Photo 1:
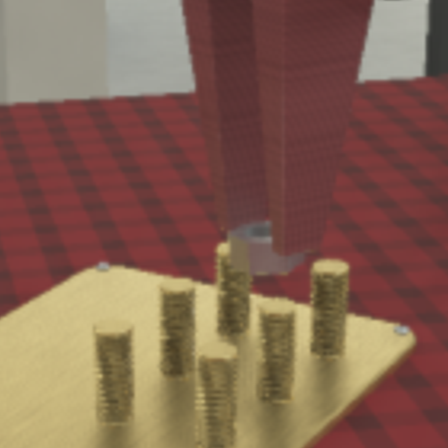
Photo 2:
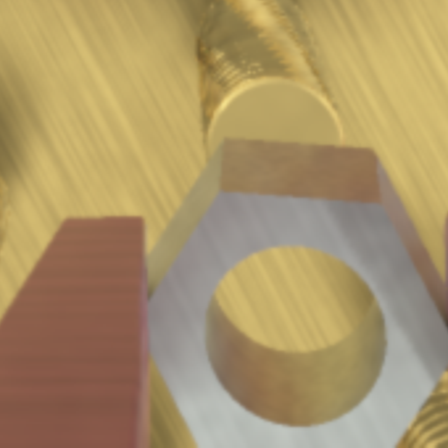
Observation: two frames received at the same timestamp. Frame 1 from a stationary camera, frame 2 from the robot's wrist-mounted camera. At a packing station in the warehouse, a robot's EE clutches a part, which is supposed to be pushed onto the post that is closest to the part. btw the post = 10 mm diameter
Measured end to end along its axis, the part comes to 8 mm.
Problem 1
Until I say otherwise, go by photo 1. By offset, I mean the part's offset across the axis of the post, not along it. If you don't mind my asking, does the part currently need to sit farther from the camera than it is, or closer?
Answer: farther

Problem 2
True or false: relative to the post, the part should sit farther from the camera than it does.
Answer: True

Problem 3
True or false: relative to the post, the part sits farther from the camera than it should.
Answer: False

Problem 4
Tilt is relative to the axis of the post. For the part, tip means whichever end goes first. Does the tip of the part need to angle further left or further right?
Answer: Further left

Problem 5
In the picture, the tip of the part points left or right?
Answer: right

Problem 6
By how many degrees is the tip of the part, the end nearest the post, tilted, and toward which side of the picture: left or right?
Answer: 4.1° to the right

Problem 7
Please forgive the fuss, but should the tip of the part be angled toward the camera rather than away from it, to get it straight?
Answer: No

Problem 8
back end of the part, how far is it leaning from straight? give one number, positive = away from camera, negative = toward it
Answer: +2.4°

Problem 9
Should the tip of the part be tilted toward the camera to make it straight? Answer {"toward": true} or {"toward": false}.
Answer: {"toward": false}

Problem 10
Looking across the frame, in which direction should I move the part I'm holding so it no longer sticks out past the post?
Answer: To the right.

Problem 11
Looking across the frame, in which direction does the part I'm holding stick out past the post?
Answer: To the left.
